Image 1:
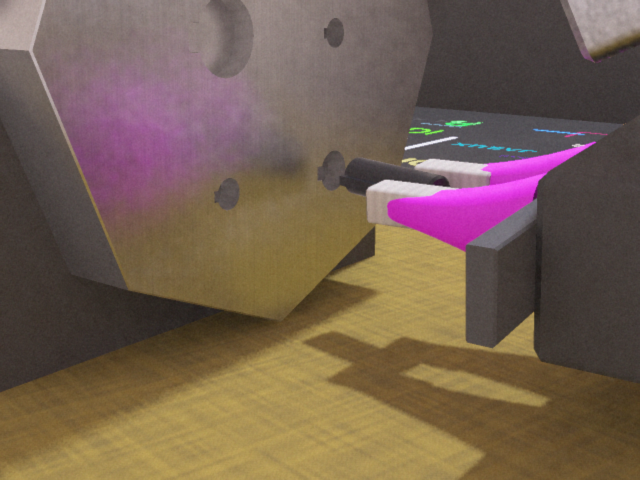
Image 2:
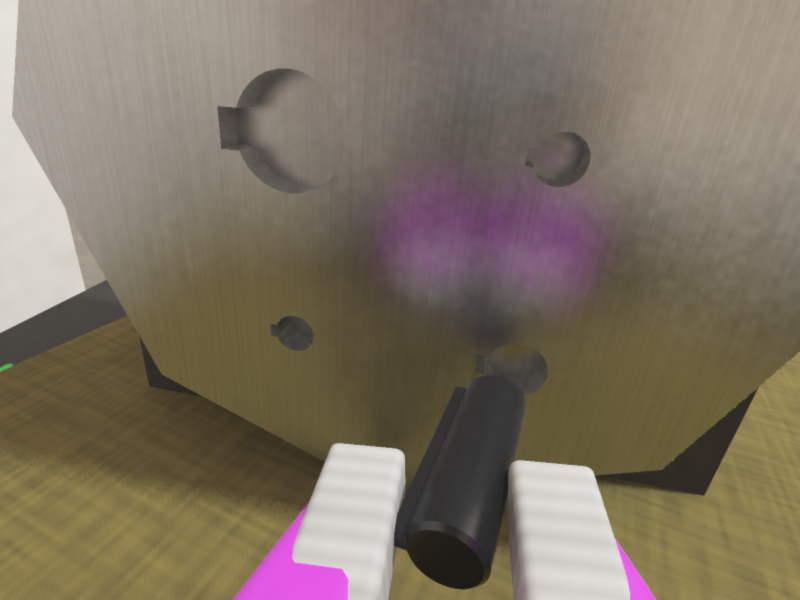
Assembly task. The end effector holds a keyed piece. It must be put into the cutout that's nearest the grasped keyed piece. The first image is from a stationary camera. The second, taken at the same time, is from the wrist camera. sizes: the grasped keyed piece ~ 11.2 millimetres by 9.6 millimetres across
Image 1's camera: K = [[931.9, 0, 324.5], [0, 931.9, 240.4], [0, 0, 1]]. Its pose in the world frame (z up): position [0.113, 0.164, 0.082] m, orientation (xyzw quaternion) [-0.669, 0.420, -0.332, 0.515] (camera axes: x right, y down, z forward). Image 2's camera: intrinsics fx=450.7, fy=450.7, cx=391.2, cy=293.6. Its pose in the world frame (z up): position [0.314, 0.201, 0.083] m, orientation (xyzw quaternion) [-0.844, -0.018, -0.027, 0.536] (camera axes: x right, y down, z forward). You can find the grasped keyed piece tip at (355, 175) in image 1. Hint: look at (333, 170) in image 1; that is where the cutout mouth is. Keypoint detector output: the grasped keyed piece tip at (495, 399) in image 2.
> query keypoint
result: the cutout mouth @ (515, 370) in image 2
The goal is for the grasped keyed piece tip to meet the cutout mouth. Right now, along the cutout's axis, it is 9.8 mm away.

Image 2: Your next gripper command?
Tilt the keyed piece's tail end 11° right, pivoting on its leading end. Roll it 5° clockwise, as seen from its tail end. Shift the keyed piece 3 mm right and 1 mm away from the camera. Then slide it straight in.
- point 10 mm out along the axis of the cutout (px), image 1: (363, 175)
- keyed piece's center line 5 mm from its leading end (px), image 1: (369, 178)
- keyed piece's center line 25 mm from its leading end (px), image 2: (453, 530)
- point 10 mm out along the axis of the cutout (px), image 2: (518, 405)
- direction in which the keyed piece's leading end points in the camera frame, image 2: [0.38, -0.40, 0.83]
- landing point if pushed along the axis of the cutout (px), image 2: (495, 365)
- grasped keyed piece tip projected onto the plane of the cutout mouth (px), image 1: (325, 170)

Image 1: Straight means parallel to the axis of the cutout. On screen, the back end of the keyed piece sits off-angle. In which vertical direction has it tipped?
Down

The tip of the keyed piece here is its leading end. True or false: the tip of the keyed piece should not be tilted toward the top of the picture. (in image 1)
True
